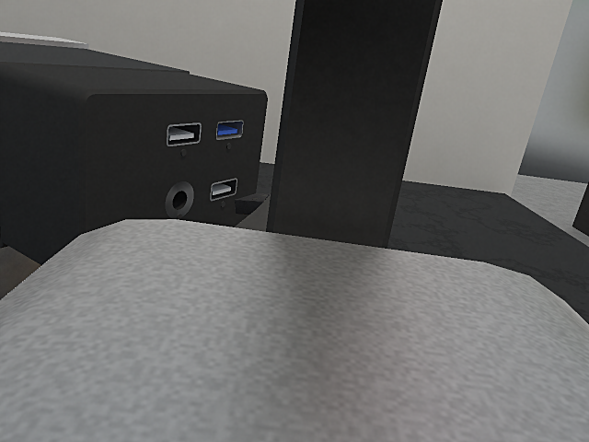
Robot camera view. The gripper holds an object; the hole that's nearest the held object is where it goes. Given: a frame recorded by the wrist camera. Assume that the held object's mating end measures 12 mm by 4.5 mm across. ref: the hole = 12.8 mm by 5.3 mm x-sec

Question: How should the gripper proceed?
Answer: Tilt the object's back end 12.9 degrees toward the bottom of the picture and 4.1 degrees away from the viewer, pivoting on its tip. Shift the object 1.8 mm toward the top of the picture and 4.6 mm away from the viewer. Then push it straight in.
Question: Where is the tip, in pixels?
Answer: (246,203)
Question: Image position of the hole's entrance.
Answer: (224,189)
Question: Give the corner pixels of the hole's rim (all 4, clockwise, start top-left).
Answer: (212,184), (236,179), (235,193), (210,199)
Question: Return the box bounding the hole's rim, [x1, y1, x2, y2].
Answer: [210, 179, 236, 199]
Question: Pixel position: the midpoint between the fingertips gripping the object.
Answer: (293,202)
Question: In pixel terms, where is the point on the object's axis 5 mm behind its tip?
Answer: (258,204)
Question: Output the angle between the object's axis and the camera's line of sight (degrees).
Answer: 53.2
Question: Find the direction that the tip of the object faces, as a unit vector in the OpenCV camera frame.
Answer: [-0.85, -0.07, 0.51]
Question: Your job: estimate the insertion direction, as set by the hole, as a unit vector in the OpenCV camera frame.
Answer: [-0.83, -0.30, 0.46]
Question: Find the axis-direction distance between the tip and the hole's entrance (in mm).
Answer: 13.5
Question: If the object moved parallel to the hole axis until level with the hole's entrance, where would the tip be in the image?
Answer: (214,191)
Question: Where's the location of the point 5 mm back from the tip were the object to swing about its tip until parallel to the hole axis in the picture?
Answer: (258,207)
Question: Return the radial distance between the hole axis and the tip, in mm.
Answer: 4.9
